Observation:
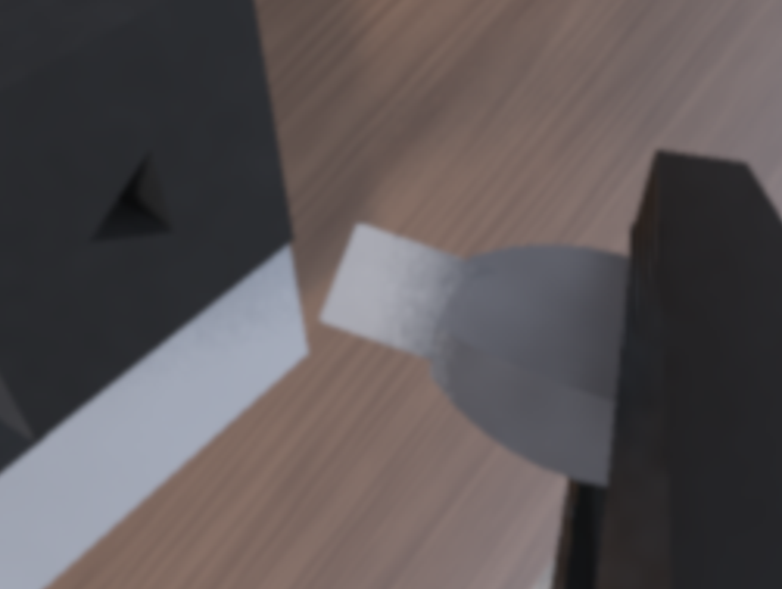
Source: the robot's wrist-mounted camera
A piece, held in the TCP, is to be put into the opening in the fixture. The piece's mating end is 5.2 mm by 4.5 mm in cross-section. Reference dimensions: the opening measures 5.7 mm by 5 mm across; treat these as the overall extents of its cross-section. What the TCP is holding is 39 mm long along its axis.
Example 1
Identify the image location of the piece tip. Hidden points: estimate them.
[344, 278]

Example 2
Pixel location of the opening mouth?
[138, 208]

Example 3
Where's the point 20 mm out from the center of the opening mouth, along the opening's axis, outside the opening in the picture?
[448, 385]

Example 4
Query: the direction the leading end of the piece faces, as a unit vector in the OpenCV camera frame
[-0.94, -0.33, 0.02]

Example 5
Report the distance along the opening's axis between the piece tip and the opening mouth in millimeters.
12 mm

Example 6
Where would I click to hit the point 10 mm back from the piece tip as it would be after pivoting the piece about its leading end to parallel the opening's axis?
[511, 371]

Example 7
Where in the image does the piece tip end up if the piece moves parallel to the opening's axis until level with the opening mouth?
[159, 175]

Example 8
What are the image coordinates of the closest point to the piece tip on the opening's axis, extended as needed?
[323, 314]

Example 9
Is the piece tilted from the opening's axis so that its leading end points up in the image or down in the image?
Down

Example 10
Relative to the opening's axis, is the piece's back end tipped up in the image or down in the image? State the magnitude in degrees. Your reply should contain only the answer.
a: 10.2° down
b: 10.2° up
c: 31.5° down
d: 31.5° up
b

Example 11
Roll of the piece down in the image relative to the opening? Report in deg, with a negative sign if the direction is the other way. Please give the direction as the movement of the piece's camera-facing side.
0.0

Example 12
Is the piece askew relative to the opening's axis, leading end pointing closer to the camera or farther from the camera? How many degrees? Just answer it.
Closer, 12.6°

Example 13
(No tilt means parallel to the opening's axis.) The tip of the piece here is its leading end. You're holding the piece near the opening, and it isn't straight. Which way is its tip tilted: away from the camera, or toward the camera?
toward

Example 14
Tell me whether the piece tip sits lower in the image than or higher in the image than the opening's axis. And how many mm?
Higher, 2 mm

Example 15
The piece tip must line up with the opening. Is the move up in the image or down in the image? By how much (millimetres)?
Down, 2 mm
